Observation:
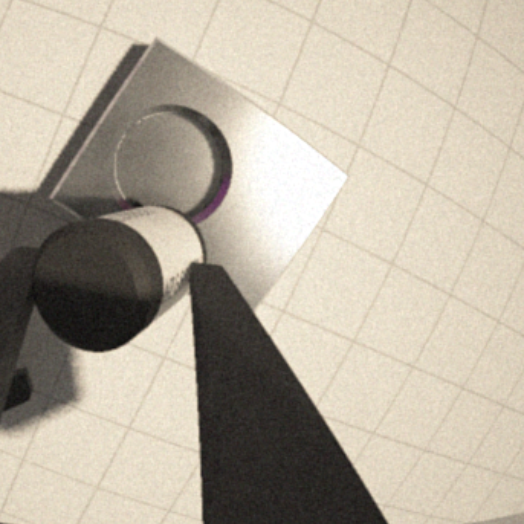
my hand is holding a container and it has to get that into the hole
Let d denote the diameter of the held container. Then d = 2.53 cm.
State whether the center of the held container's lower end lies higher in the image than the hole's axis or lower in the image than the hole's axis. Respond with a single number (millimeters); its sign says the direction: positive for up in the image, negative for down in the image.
-21.9
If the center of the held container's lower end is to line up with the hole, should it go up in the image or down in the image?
up
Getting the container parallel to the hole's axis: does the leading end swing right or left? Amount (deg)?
left, 22°
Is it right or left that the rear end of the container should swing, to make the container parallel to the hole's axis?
right
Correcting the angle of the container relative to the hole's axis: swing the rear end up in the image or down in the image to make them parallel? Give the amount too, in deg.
down, 2°
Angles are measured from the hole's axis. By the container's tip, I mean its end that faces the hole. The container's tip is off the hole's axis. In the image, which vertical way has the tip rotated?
Down
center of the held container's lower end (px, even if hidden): (162, 252)
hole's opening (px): (170, 167)
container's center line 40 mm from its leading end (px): (94, 285)
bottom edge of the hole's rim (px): (169, 223)
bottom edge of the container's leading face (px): (160, 291)
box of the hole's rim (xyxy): [114, 111, 225, 223]
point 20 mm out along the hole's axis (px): (175, 171)
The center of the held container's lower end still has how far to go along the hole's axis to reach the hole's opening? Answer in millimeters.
Hard to tell when looking along the axis: probably 0 to 14 mm. A look from the side would settle it.
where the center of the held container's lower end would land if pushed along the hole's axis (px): (160, 245)
